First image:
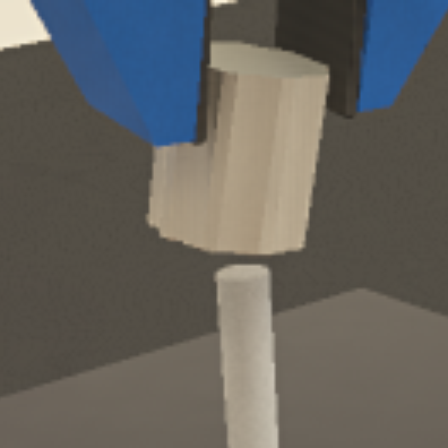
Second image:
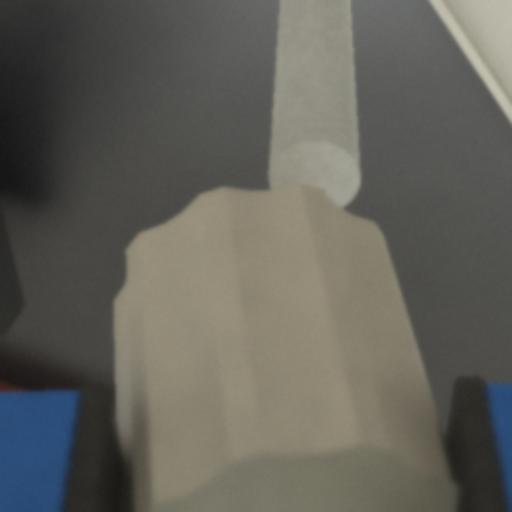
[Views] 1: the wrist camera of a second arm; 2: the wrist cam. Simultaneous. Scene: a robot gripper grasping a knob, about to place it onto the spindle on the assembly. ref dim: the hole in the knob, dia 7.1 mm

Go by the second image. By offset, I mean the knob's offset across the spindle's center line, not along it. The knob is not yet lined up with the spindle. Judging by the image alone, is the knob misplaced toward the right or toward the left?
Toward the left
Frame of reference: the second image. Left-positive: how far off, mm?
4.1 mm
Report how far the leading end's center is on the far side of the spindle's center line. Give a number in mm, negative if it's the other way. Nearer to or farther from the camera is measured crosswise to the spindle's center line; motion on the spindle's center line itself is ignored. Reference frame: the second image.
4.2
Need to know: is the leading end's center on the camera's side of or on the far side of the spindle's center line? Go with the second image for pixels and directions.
Far side
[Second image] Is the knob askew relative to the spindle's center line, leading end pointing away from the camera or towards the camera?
Towards
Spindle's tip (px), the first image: (242, 272)
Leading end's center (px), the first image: (227, 232)
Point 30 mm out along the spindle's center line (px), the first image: (226, 17)
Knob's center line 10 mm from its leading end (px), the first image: (237, 148)
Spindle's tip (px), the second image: (314, 178)
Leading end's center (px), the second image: (253, 281)
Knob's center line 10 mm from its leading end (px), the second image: (272, 401)
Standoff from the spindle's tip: 6.7 mm
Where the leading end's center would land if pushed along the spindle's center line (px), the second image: (257, 221)
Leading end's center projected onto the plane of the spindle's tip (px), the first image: (230, 287)
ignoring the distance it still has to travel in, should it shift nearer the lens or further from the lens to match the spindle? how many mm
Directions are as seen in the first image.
further from the lens, 5.7 mm
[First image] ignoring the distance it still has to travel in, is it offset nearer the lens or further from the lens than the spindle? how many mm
nearer the lens, 5.7 mm
